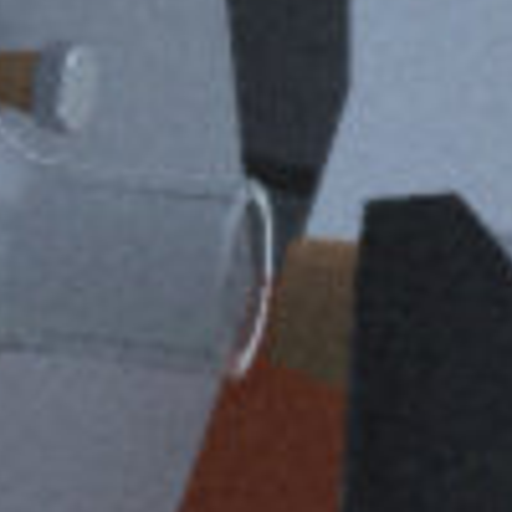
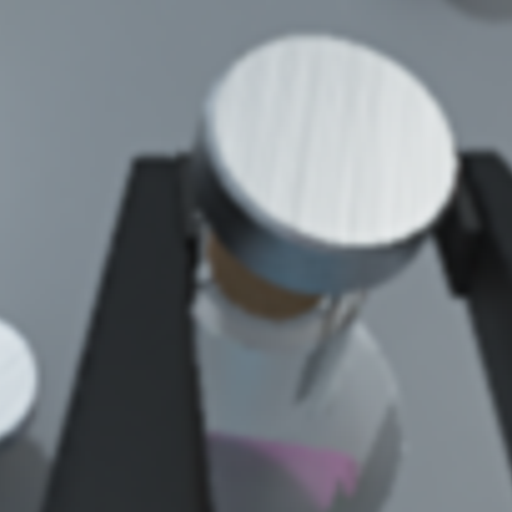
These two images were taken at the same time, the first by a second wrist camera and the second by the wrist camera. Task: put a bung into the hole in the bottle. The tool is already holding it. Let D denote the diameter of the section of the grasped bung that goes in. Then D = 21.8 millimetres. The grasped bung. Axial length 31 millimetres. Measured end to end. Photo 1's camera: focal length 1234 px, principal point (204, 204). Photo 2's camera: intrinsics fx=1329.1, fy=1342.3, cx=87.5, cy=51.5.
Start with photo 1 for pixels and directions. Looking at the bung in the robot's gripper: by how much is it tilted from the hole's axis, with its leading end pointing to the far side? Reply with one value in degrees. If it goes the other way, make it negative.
-6
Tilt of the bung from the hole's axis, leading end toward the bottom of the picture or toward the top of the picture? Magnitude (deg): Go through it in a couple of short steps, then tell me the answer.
Leading end at (283, 297)
10 mm back along its center line: (355, 314)
If it were straight, that would be at (355, 306)
The difference has a component of 8.7 px toward the bottom of the picture
At about 7.47 px/mm, that's 8.7 / 7.47 = 1.2 mm
Its back end leans asin(1.2 / 10) = 7° that way, so its leading end points toward the top of the picture
Final answer: 7° up
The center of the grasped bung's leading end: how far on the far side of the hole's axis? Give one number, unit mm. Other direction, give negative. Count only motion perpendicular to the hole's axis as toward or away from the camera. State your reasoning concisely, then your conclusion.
Photo 1: leading end at (283, 297), hole at (246, 279)
Photo 2: leading end at (268, 262), hole at (269, 256)
Let g be the gap along the axis, d the offset away from photo 1's camera, and s the offset downward in photo 1
s ≈ 2.0 mm
In photo 1 it looks 5.2 mm out along the axis: 0.97 g + 0.25 d = 5.2
In photo 2 it looks -0.7 mm out along the axis: 0.49 g + 0.79 d - 0.38 s = -0.7
Solving: g = 6.4 mm, d = -3.9 mm
Final answer: -3.9
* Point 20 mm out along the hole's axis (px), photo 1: (388, 295)
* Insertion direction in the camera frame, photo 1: [-0.95, -0.09, 0.29]
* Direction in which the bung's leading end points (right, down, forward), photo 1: [-0.96, -0.21, 0.20]
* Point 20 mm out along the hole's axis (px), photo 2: (284, 180)
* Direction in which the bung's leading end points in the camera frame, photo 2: [-0.15, 0.60, 0.78]
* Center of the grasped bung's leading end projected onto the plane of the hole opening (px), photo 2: (264, 284)
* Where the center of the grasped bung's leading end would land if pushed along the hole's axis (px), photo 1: (237, 292)
